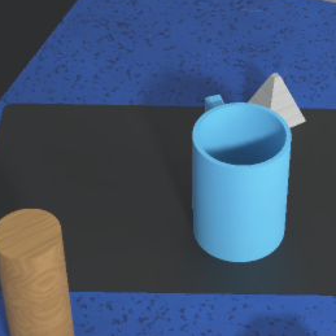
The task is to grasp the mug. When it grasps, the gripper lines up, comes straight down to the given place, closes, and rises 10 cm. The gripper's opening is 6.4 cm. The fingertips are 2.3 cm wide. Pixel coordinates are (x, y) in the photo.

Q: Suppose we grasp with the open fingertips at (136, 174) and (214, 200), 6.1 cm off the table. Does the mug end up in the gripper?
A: No
